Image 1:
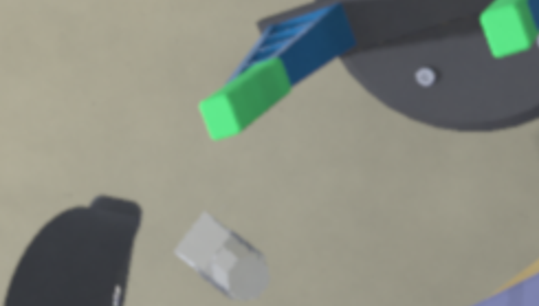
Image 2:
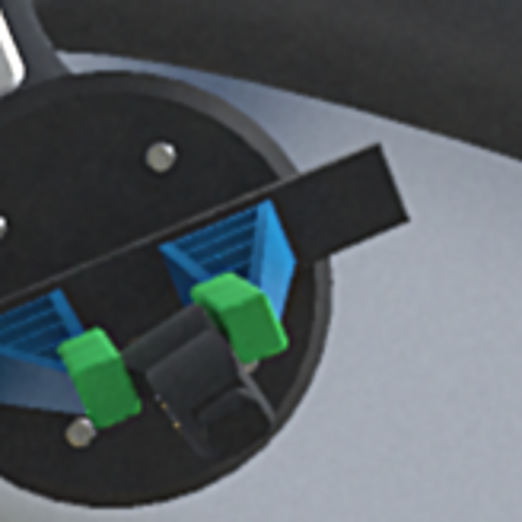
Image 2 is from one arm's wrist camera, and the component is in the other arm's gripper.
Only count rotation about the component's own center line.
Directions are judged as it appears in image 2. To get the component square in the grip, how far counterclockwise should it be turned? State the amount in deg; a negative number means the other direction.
-10.8

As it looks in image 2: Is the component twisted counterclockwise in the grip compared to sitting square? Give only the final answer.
yes

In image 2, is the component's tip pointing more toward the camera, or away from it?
toward

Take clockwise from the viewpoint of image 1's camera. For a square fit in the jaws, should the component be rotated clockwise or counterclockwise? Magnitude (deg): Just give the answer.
counterclockwise, 10.8°

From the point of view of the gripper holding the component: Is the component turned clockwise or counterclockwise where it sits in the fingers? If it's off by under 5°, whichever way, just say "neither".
clockwise
